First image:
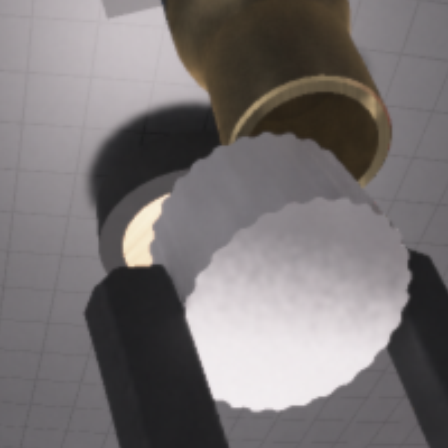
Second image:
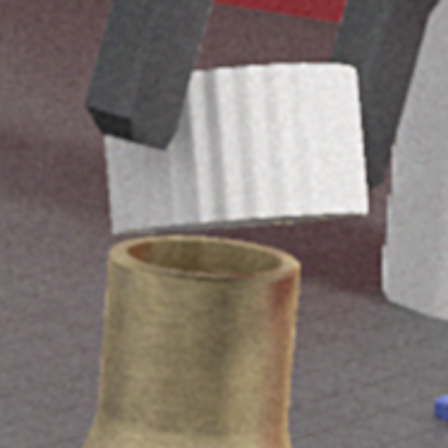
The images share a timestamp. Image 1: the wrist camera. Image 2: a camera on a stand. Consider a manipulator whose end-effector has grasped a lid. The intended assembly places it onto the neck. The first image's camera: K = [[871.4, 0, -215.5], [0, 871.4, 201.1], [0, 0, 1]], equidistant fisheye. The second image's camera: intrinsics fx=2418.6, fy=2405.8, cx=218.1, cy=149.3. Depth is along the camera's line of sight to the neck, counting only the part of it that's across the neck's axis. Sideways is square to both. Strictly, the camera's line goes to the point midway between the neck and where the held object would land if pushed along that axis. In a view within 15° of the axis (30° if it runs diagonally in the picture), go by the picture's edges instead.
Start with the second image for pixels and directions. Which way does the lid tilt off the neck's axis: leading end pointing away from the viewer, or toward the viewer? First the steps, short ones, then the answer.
If it were straight, the lid would be seen about 79° from end-on
It's seen about 92° from end-on
Its rear end leans 92 - 79 = 13° away from the viewer, so its leading end points toward the viewer
=> toward
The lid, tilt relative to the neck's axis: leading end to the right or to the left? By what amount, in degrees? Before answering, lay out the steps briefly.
Leading end at [240, 222]
10 mm back along its center line: [230, 109]
If it were straight, that would be at [249, 110]
The difference has a component of 18.6 px to the left
At about 11.46 px/mm, that's 18.6 / 11.46 = 1.6 mm
Its rear end leans asin(1.6 / 10) = 9° that way, so its leading end points to the right
=> 9° right
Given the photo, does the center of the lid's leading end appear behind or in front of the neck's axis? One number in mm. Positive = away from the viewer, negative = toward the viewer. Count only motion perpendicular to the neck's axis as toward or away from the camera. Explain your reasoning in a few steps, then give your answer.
The second image: leading end at [240, 222], neck at [204, 256]
The first image: leading end at [256, 237], neck at [311, 151]
Let g be the gap along the axis, d the offset away from the second image's camera, and s the offset to the right in the second image
s ≈ 2.9 mm
In the second image it looks 3.2 mm out along the axis: 0.98 g + 0.21 d = 3.2
In the first image it looks -8.1 mm across the axis (right is positive): 1.0 d + 0.06 s = -8.1
Solving: g = 5.0 mm, d = -8.3 mm
=> -8.3
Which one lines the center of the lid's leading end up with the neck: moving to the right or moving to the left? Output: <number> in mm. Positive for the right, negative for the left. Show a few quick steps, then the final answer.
Leading end at [240, 222], neck at [204, 256]
Gap along the axis ≈ 5.0 mm
Pushed straight on, it lands at [235, 278]
Its miss has a component of 32.3 px to the right
Scale that way ≈ 11.17 px/mm
Offset = 32.3 / 11.17 = 2.9 mm
=> -2.9
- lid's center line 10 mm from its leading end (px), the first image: [290, 296]
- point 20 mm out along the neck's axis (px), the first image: [361, 312]
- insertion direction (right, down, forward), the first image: [0.21, -0.69, 0.70]
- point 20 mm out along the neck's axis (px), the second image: [222, 40]
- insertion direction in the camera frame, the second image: [-0.08, 0.98, 0.17]
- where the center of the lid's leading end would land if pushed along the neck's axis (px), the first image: [247, 201]
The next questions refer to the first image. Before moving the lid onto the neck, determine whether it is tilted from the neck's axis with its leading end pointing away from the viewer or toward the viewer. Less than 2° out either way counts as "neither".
away
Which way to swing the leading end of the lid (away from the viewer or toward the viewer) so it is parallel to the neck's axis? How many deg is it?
11° toward
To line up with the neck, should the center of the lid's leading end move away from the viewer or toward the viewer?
toward
